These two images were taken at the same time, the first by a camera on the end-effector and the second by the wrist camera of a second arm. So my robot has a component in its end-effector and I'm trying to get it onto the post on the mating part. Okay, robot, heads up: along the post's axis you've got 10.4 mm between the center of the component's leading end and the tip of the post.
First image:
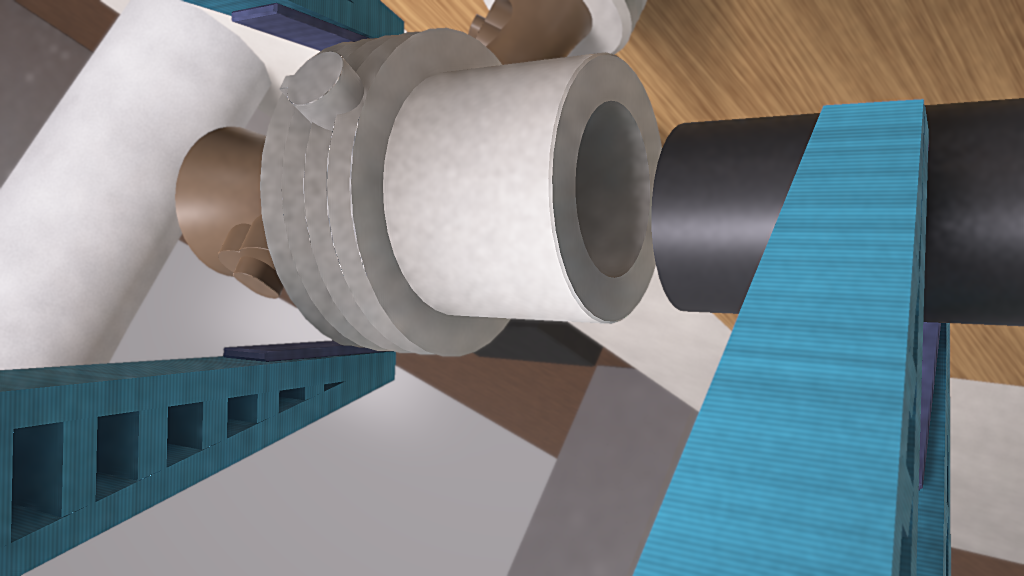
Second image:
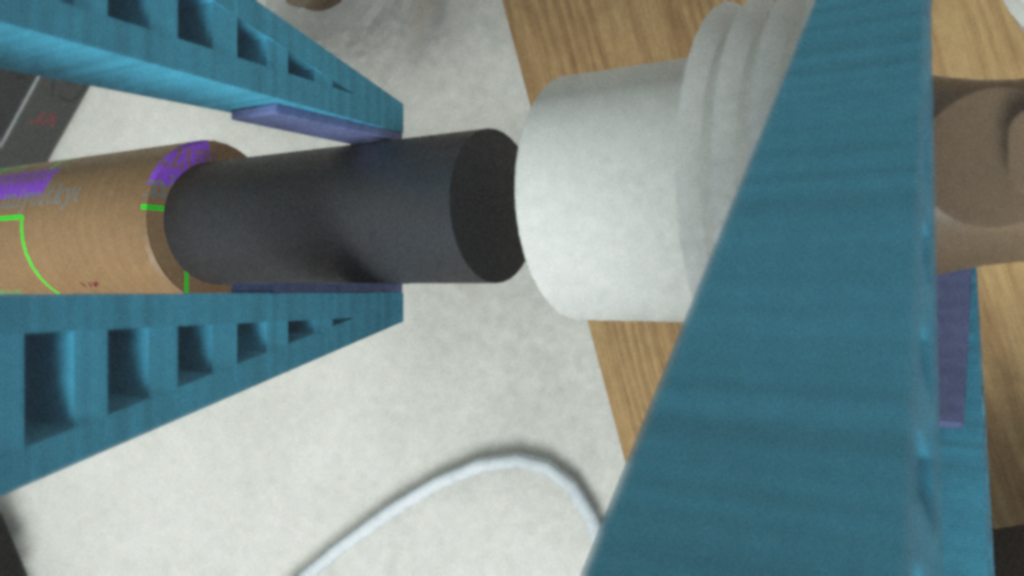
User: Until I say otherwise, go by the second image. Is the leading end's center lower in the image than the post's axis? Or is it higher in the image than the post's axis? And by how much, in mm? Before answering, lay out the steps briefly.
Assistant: Leading end at [579, 199], post at [495, 206]
Gap along the axis ≈ 10.4 mm
Pushed straight on, it lands at [514, 203]
Its miss has a component of 2.0 px toward the top of the picture
Scale that way ≈ 7.22 px/mm
Offset = 2.0 / 7.22 = 0.3 mm
=> 0.3 mm higher
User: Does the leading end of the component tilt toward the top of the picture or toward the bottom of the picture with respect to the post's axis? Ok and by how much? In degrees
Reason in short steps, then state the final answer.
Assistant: Leading end at [579, 199]
30 mm back along its center line: [805, 184]
If it were straight, that would be at [805, 184]
The difference has a component of 0.0 px toward the bottom of the picture
At about 8.62 px/mm, that's 0.0 / 8.62 = 0.0 mm
Its rear end leans asin(0.0 / 30) = 0° that way
=> 0 degrees
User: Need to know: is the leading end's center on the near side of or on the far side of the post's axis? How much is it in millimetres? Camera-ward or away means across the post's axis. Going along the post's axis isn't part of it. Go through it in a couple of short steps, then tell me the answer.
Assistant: The second image: leading end at [579, 199], post at [495, 206]
The first image: leading end at [615, 190], post at [687, 217]
Let g be the gap along the axis, d the offset away from the second image's camera, and s the offset downward in the second image
s ≈ -0.3 mm
In the second image it looks 11.3 mm out along the axis: 0.83 g + 0.56 d = 11.3
In the first image it looks 8.6 mm out along the axis: 0.94 g - 0.22 d + 0.27 s = 8.6
Solving: g = 10.4 mm, d = 4.8 mm
=> 4.8 mm to the far side
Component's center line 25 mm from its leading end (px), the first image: [448, 195]
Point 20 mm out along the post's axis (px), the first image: [534, 220]
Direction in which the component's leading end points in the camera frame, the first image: [0.86, 0.03, -0.52]
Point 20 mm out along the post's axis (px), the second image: [628, 198]
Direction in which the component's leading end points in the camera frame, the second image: [-0.84, 0.00, 0.54]
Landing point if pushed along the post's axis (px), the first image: [697, 187]
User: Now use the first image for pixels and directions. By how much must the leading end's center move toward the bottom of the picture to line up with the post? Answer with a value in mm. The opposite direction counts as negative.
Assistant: +3.4
